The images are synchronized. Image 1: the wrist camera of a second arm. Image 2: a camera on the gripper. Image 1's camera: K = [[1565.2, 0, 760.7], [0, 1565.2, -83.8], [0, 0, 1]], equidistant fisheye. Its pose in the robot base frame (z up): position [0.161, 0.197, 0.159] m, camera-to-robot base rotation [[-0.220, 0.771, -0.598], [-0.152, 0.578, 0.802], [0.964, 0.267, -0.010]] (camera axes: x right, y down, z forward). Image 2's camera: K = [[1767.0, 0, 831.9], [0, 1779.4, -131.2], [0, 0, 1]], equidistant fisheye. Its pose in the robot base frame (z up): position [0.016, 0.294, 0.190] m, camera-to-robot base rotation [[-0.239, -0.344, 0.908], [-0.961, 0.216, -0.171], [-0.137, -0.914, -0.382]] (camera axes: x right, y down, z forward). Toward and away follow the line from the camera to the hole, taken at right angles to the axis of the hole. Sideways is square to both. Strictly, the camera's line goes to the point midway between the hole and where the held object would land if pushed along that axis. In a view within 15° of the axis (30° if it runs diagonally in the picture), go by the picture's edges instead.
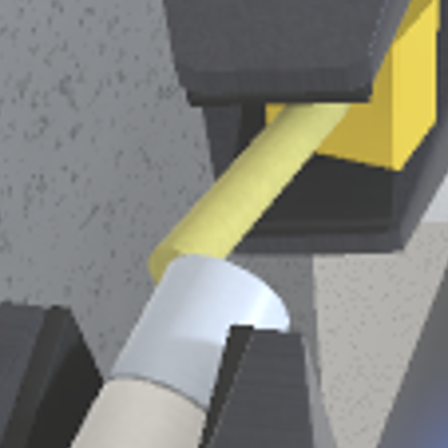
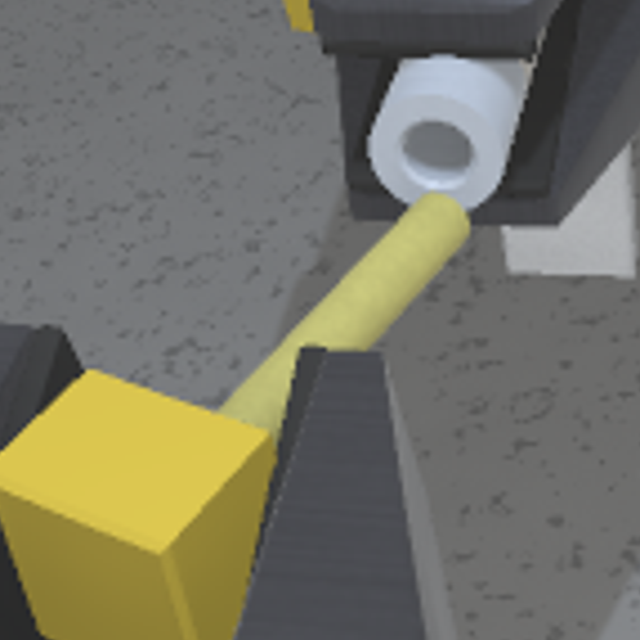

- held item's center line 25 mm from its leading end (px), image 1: (304, 123)
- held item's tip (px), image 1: (174, 272)
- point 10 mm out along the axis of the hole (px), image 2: (408, 232)

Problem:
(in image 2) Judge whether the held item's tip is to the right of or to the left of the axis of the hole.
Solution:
right

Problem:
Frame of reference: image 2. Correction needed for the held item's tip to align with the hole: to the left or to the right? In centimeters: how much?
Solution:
left, 0.20 cm
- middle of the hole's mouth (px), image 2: (436, 155)
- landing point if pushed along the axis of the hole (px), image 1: (169, 281)
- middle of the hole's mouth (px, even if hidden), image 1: (227, 298)

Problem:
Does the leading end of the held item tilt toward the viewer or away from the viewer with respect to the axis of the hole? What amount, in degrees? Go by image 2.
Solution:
toward, 8 degrees

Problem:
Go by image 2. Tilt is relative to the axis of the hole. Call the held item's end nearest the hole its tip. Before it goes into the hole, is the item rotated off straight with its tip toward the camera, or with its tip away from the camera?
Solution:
It's rotated with its tip toward the camera.
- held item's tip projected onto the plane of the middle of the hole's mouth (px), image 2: (445, 212)
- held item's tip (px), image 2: (443, 219)
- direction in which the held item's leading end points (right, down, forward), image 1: [-0.15, 0.34, -0.93]
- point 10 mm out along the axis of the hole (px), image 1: (279, 199)

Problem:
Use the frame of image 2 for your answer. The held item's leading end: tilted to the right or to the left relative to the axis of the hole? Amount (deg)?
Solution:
right, 17 degrees

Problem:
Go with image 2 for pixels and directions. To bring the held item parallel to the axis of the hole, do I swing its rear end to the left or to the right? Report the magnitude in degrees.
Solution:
right, 17 degrees

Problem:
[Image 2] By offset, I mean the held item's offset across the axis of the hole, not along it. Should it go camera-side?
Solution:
Yes.
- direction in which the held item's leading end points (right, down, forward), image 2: [0.31, -0.37, 0.88]
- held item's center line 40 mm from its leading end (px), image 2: (112, 578)
